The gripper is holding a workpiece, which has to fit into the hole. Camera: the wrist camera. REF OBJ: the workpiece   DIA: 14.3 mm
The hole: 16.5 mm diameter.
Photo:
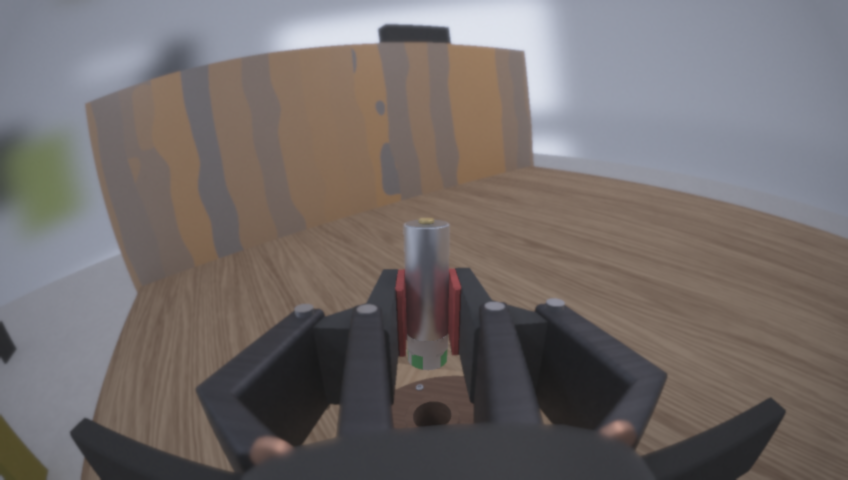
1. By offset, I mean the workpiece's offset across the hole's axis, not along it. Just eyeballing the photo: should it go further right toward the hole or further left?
It should go further left.

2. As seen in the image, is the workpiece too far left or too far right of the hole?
Too far right

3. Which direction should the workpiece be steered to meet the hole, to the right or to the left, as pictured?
It should be steered to the left.

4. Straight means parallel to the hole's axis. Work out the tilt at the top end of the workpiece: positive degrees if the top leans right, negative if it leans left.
+7°

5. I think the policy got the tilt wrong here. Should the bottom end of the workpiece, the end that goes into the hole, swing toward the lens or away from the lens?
away

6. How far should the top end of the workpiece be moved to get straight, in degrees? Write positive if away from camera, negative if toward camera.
-8°

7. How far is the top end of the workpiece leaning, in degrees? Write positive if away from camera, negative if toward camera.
+8°
